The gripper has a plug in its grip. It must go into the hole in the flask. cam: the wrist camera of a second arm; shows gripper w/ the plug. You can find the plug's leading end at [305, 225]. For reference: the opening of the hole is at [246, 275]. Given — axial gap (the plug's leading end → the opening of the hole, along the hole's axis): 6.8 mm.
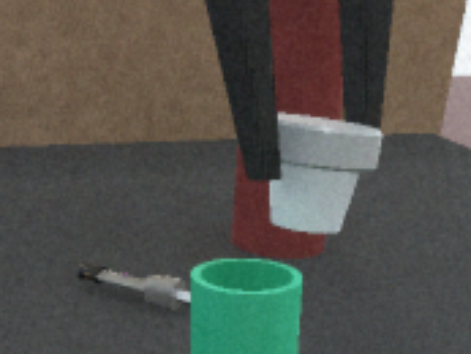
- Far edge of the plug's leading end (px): [304, 219]
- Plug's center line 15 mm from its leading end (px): [312, 172]
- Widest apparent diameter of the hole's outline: 94 px
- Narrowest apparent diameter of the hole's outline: 30 px
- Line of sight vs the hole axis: 72.0 deg
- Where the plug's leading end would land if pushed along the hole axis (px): [303, 248]
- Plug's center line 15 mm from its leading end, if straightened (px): [308, 173]
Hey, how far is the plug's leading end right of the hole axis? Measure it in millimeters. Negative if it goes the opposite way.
16.1
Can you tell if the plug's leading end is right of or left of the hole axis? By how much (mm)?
16.1 mm right
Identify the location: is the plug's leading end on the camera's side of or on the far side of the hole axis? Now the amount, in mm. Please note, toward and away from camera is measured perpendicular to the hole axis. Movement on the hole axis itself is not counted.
Unclear from this view: probably between 24.0 mm to the far side and 34.0 mm to the far side. A closer look or another angle would help.
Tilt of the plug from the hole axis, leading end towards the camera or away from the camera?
Towards
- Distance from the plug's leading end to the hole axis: 32.4 mm
